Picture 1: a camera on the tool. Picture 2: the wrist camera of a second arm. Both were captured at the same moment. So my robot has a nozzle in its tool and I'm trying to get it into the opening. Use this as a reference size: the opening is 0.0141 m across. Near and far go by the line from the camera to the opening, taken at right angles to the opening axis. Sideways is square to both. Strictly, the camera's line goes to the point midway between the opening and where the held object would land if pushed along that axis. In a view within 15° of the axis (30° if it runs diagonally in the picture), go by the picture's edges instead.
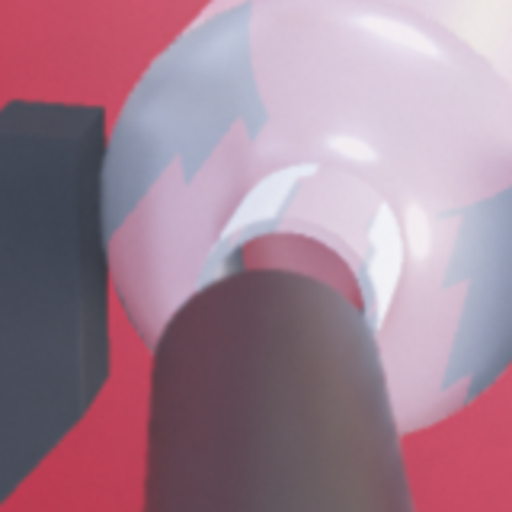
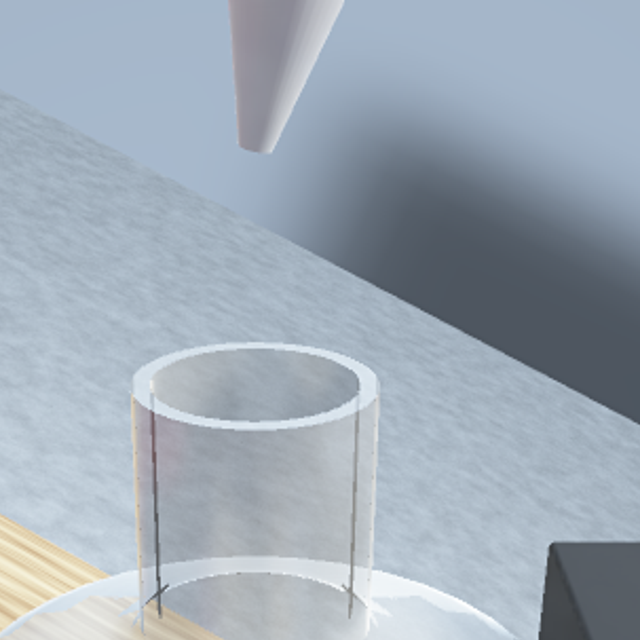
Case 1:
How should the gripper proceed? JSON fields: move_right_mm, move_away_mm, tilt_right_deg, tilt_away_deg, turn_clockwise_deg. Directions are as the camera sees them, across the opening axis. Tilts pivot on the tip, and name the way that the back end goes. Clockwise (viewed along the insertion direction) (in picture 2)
{"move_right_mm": 0.0, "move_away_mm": -5.1, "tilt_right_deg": -11, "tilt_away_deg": 0, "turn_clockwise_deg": 0}

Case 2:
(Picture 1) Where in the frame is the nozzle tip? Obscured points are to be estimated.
(261, 304)

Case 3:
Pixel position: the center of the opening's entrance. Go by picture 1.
(286, 308)

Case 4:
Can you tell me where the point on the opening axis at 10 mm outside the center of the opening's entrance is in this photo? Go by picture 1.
(268, 345)

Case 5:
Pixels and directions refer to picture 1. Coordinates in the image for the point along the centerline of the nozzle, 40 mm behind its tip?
(276, 497)

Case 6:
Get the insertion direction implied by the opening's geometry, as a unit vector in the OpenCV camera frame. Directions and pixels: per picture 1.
[0.11, -0.46, 0.88]

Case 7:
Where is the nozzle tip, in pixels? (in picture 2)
(255, 148)

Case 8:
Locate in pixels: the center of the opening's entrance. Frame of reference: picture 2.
(255, 382)

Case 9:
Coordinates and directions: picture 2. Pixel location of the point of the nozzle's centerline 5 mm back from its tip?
(270, 70)

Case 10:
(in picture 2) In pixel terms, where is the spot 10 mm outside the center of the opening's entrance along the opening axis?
(255, 234)

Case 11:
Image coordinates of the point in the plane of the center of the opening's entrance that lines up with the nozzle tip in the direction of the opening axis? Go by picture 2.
(255, 357)

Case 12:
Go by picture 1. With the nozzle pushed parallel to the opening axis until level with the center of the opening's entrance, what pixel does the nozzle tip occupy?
(288, 253)

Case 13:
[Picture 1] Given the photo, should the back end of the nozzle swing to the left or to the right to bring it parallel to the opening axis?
Left
